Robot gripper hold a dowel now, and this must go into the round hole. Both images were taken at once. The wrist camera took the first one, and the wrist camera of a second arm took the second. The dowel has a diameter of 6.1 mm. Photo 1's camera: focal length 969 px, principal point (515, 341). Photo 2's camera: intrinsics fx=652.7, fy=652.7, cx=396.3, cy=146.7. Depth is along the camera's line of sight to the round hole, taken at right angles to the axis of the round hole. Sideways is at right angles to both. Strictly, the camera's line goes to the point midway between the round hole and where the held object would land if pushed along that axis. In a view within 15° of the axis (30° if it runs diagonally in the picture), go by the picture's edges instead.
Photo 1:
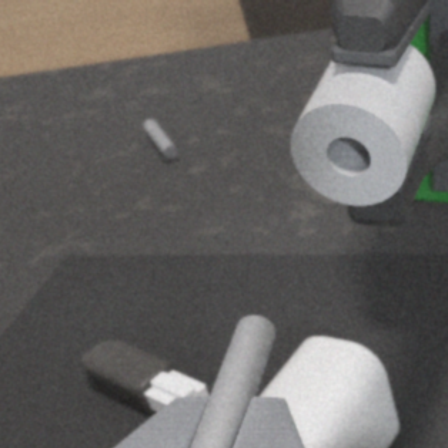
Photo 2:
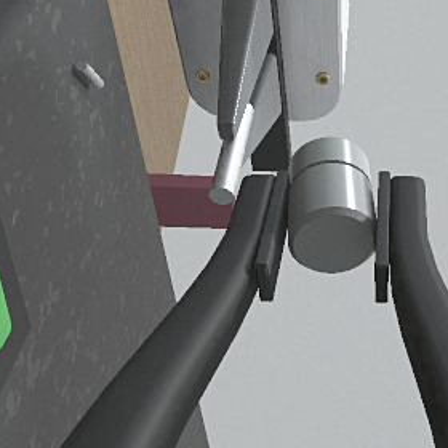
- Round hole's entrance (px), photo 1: (348, 156)
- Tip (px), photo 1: (256, 330)
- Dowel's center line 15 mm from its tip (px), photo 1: (235, 390)
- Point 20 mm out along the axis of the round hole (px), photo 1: (311, 236)
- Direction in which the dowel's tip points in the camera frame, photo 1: [0.00, -0.61, 0.80]
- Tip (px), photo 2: (221, 196)
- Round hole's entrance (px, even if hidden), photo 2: (329, 169)
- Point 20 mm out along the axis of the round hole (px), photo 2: (326, 120)
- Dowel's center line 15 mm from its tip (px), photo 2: (231, 154)
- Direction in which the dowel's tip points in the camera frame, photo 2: [0.02, 0.68, -0.73]
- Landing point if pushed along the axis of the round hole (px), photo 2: (216, 228)
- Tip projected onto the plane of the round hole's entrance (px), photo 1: (278, 284)
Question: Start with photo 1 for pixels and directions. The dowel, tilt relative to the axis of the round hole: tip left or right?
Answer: Left
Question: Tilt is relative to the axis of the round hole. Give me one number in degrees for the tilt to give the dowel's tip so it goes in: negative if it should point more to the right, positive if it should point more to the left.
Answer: -4°
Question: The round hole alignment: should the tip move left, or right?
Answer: Right
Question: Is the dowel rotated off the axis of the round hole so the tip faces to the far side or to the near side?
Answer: Far side
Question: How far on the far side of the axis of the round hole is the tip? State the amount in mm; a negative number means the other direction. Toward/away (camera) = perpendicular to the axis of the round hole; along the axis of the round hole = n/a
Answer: 30.7
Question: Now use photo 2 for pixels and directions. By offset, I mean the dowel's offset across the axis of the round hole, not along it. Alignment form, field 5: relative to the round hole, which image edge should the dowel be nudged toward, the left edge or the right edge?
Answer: Right edge
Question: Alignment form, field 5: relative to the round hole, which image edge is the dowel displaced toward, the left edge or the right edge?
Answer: Left edge
